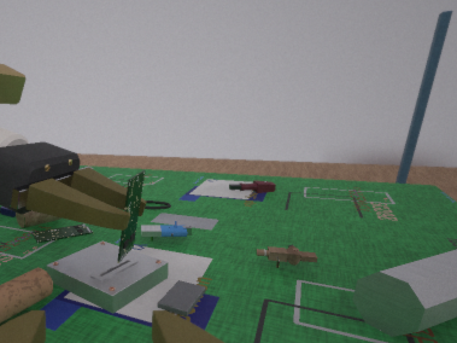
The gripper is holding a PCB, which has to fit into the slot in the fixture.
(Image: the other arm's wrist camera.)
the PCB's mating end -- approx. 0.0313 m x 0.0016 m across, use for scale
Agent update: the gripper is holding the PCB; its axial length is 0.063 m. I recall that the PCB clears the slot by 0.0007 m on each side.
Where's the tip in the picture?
[125, 254]
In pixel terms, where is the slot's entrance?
[114, 267]
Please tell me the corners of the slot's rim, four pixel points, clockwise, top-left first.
[98, 274], [127, 260], [129, 261], [101, 276]
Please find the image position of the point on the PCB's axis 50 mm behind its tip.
[134, 192]
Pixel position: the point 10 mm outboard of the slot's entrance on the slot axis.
[114, 255]
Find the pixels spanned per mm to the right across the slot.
1.3
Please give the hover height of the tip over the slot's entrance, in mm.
9.4 mm
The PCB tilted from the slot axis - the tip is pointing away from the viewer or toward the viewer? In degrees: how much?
away, 4 degrees
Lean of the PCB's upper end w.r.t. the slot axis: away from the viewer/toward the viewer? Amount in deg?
toward, 4 degrees
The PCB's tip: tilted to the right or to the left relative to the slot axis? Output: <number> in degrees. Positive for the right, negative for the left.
-8
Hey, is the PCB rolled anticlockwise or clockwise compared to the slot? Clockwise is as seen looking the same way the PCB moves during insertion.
anticlockwise
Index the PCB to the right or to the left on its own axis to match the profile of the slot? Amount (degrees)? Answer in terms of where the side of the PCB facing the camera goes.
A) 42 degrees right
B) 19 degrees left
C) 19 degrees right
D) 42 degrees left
B
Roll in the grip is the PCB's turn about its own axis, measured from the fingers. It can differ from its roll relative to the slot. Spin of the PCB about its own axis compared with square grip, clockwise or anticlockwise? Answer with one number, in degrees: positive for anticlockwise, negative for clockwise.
1
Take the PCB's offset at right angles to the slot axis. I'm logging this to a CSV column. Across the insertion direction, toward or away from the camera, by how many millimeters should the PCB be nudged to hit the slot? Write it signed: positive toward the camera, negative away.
3.2
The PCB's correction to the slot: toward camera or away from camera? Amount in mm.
Toward camera, 3.2 mm.
